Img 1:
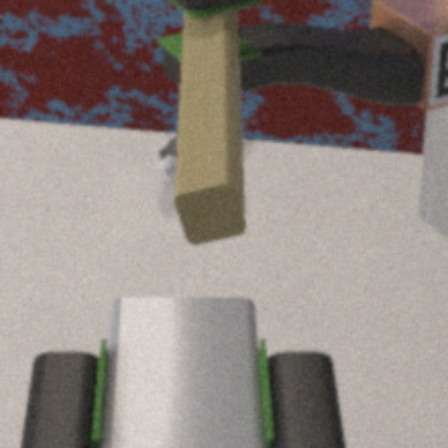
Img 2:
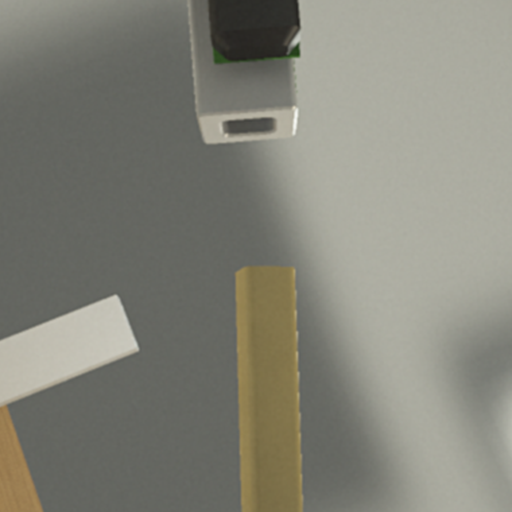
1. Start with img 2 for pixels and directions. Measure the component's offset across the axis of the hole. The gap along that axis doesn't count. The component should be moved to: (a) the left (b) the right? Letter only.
a

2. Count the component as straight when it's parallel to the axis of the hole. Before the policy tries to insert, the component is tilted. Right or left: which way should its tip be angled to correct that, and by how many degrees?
Left, 2.9 degrees

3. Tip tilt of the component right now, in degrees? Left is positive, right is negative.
-2.9°

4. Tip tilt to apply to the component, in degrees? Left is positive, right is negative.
+2.9°

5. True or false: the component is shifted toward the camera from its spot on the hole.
True
